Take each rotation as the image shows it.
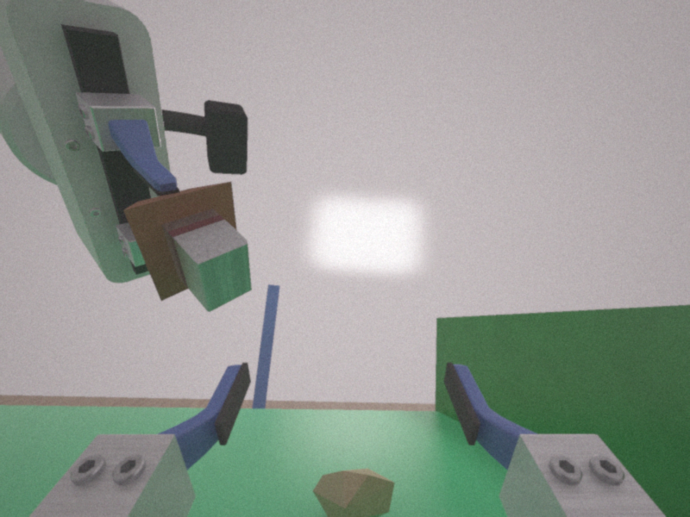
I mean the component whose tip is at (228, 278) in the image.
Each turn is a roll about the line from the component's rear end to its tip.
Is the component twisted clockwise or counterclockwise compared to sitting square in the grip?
Counterclockwise
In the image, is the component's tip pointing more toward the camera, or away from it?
Toward
